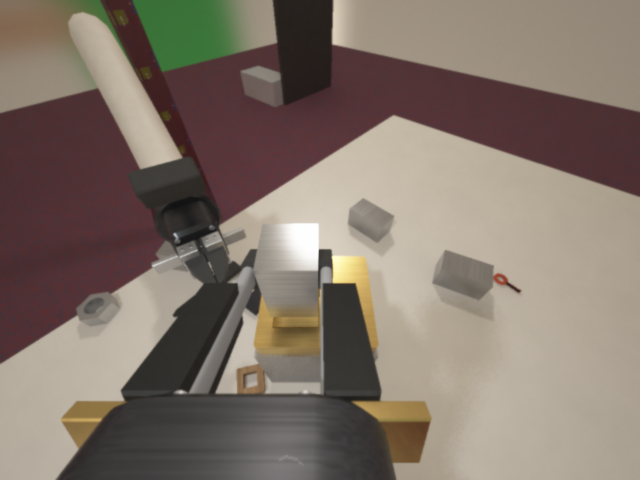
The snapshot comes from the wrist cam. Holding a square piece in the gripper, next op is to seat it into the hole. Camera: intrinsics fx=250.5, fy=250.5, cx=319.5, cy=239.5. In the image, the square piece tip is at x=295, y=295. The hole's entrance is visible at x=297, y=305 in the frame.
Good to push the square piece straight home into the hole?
Yes. It's lined up and straight, so push it straight in.
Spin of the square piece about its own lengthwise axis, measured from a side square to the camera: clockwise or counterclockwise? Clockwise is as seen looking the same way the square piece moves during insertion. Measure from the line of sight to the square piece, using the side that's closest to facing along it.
Clockwise
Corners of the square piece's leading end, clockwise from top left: x=275, y=275, x=318, y=275, x=318, y=316, x=269, y=316
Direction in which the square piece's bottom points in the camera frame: [0.00, 0.65, 0.76]
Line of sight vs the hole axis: 26°
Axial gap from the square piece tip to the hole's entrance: 20 mm
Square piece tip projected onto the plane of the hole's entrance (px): x=297, y=305
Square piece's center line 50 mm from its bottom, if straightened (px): x=290, y=261
